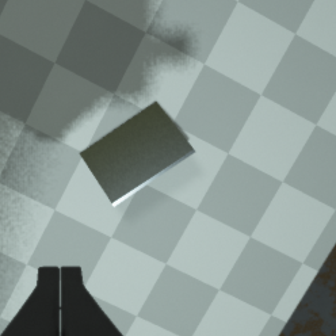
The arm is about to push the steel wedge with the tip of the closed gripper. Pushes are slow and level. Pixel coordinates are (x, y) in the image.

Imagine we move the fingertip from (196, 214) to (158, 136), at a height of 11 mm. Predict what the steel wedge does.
It slides, and turns counterclockwise by about 40° (seen from above).

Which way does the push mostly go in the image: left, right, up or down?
up
